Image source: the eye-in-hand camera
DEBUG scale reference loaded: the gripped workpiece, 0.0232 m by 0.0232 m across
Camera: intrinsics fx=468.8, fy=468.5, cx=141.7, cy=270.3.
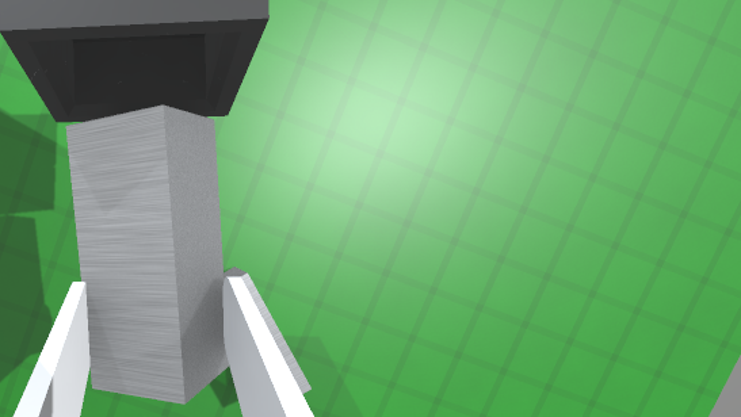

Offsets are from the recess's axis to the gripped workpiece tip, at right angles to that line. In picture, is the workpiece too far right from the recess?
Yes
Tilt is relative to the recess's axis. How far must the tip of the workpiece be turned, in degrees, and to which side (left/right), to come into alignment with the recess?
3 degrees, right
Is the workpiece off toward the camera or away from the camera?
away from the camera
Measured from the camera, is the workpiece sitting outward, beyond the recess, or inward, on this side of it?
Outward
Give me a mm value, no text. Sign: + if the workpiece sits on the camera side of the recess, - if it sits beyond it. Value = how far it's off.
-10
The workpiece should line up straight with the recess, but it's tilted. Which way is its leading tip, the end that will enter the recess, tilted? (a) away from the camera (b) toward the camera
b
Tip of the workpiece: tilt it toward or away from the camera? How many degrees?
Away, 9°
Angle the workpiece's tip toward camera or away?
away
